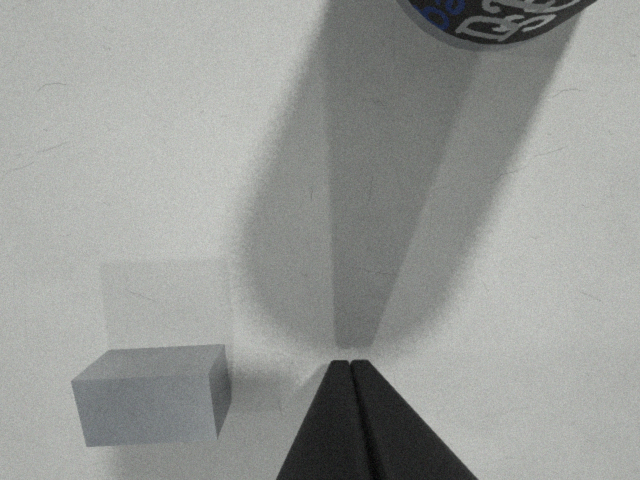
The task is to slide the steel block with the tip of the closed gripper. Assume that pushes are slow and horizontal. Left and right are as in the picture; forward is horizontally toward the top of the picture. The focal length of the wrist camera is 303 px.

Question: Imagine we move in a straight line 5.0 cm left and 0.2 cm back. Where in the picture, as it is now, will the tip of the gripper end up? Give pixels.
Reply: (197, 388)

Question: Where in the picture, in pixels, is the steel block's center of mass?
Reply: (159, 392)

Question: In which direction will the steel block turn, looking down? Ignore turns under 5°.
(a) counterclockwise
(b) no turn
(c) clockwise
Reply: b

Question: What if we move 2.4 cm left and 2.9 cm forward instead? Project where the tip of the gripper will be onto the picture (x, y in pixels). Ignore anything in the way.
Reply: (272, 299)
